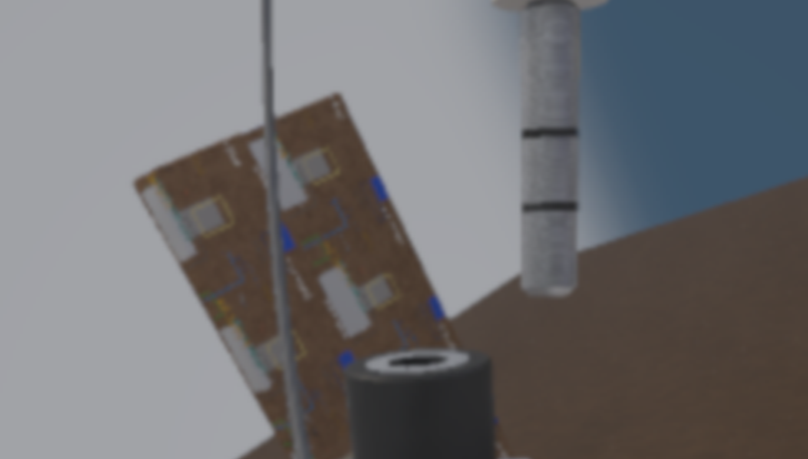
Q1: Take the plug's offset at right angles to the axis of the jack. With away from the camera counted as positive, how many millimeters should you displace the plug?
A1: -5.0 mm
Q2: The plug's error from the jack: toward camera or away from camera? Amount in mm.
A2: Away from camera, 5.0 mm.
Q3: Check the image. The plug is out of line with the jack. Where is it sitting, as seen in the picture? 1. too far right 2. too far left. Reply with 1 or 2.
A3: 1
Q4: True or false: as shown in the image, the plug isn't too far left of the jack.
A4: True
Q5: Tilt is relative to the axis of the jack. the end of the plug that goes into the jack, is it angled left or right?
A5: left
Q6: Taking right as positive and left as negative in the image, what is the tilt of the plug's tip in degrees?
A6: -2°
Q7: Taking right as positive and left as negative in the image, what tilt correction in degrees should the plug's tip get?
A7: 2°
